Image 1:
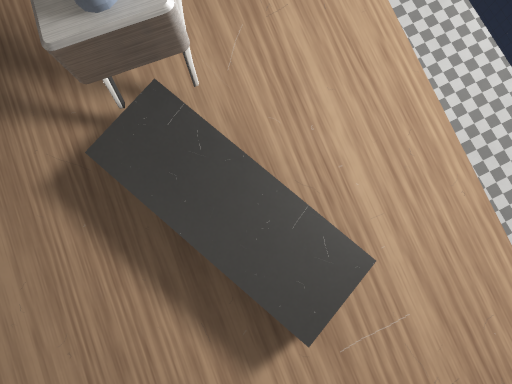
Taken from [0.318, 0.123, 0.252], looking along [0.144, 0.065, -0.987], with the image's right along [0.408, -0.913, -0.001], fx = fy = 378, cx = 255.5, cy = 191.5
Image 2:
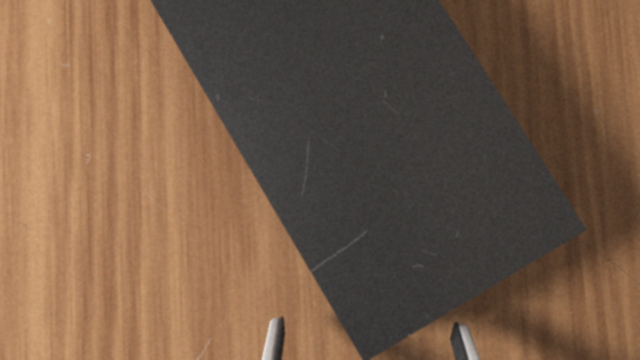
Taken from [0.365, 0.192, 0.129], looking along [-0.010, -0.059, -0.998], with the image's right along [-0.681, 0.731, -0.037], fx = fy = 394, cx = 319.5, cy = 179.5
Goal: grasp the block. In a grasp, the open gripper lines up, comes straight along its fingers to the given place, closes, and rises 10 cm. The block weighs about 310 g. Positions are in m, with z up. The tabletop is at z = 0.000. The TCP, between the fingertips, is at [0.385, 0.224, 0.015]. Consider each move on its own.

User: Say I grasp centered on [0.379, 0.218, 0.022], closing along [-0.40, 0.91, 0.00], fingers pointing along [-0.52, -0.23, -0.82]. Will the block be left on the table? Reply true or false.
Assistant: true

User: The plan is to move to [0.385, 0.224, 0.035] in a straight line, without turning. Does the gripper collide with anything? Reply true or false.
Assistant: false
